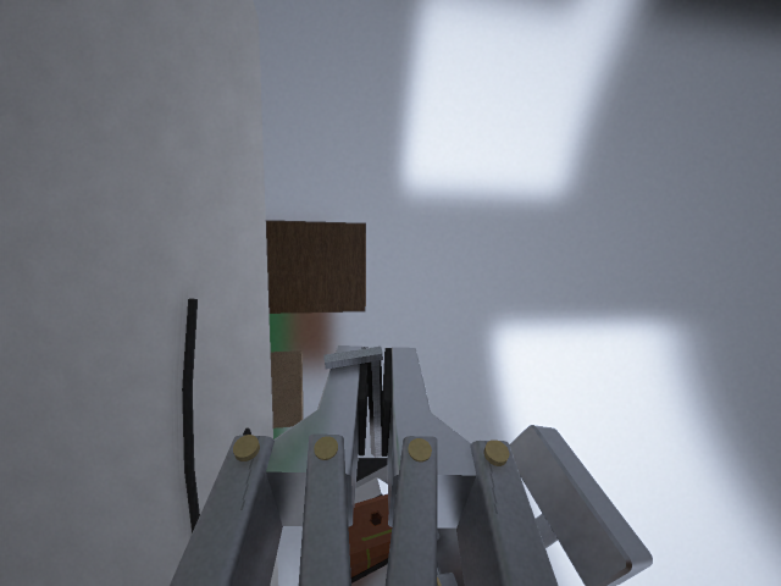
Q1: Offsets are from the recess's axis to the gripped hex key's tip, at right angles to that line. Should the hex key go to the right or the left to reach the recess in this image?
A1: The right
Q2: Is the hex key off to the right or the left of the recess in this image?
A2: The left
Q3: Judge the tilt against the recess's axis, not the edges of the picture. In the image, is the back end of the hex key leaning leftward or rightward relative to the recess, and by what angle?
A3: Leftward, 4°
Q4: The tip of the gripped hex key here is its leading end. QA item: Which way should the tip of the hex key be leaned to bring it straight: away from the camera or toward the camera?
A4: The tip should be leaned 10° away from the camera.
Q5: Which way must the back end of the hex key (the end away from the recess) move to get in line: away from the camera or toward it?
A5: Toward it
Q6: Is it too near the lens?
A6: No
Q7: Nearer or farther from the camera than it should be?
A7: farther
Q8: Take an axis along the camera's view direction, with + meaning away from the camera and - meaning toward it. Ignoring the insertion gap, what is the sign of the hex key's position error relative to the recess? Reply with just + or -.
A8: +
